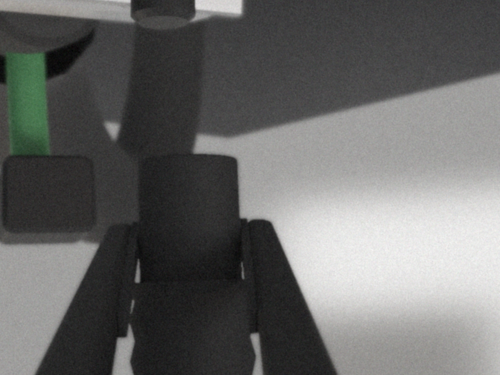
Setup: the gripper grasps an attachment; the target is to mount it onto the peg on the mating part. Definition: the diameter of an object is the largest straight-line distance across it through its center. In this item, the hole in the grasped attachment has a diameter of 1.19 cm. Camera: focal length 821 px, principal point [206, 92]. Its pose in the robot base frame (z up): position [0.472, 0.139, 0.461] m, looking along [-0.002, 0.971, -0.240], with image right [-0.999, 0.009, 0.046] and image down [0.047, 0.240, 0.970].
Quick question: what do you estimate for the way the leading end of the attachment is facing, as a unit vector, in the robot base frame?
[-0.01, -0.03, -1.00]
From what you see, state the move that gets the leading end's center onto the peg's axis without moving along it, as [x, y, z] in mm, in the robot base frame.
[3.8, 0.7, -0.1]
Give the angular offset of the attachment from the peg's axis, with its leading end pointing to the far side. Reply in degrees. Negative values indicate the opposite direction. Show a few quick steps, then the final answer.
If it were straight, the attachment would be seen about 84° from end-on
It's seen about 82° from end-on
Its tail end leans 84 - 82 = 2° to the near side, so its leading end points to the far side
So: 2
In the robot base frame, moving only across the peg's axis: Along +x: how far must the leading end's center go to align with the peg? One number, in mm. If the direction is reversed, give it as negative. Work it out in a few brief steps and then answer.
Move right ≈ -3.8 mm, along [-1.00, 0.04, 0.02]
Move to the far side ≈ 0.8 mm, along [0.04, 1.00, -0.07]
x: -3.8 × -1.0 + 0.8 × 0.04 = 3.8 mm
So: 3.8
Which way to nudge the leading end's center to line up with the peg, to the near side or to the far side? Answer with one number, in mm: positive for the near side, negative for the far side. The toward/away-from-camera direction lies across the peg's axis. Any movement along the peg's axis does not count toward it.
-0.8
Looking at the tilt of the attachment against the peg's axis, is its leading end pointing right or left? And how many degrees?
0°
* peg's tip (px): [163, 22]
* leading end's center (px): [187, 160]
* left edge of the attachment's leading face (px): [137, 161]
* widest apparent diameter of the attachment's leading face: 100 px
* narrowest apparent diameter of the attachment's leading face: 14 px
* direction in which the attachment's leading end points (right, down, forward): [-0.03, -0.98, 0.22]
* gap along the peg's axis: 24.5 mm
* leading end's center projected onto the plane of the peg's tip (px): [184, 21]
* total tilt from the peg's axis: 2°
